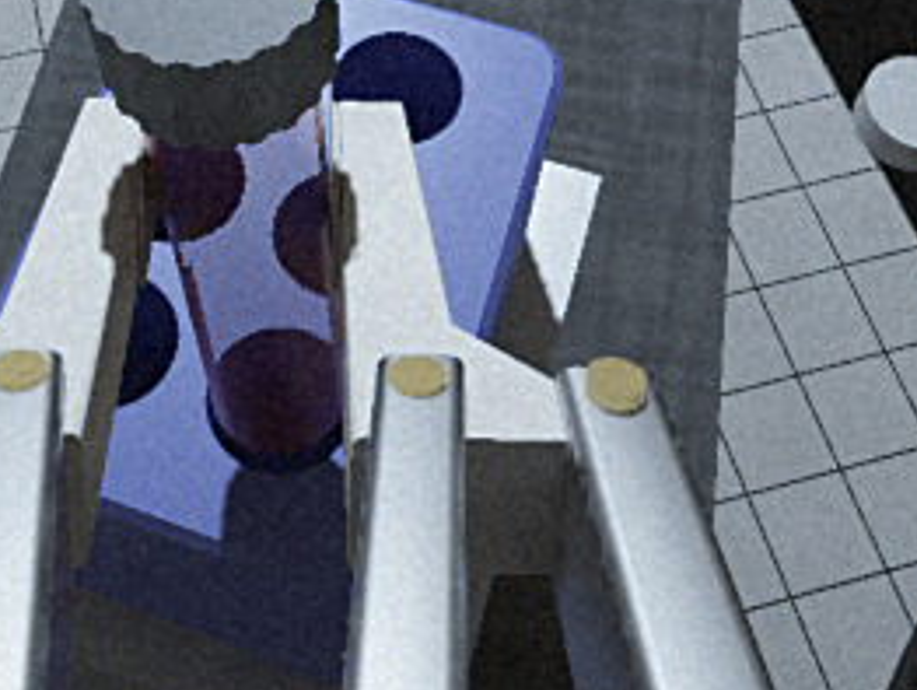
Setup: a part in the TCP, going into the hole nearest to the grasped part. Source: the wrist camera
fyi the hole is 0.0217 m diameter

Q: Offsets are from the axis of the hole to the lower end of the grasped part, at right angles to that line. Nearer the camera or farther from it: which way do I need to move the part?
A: Farther from it.
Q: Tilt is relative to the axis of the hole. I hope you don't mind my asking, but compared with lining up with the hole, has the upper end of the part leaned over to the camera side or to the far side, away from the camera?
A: Far side
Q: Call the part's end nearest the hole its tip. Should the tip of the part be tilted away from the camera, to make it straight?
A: Yes
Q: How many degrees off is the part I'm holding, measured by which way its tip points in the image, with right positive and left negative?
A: 2°
